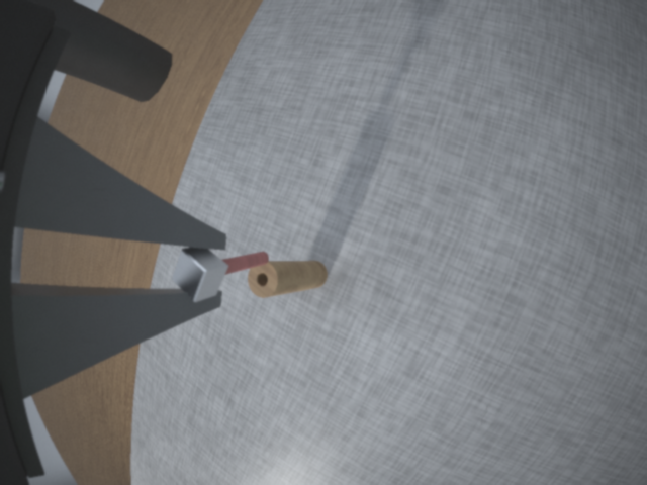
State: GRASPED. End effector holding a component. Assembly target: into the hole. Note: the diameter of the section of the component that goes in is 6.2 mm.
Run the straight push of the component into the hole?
No. Tilt the component's rear end 7.6° toward the top of the picture and 2.4° away from the viewer, pivoting on its tip. Move the component 10 mm toward the bottom of the picture and 3 mm away from the viewer. Then push it straight in.

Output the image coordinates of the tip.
(263, 257)

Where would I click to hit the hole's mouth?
(262, 279)

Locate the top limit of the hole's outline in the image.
(261, 272)

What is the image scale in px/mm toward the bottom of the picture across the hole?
2.1

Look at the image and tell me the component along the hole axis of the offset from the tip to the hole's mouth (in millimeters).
2 mm

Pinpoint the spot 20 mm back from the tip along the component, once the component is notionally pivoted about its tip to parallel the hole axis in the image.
(235, 257)

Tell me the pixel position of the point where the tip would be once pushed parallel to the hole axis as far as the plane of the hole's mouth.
(265, 257)
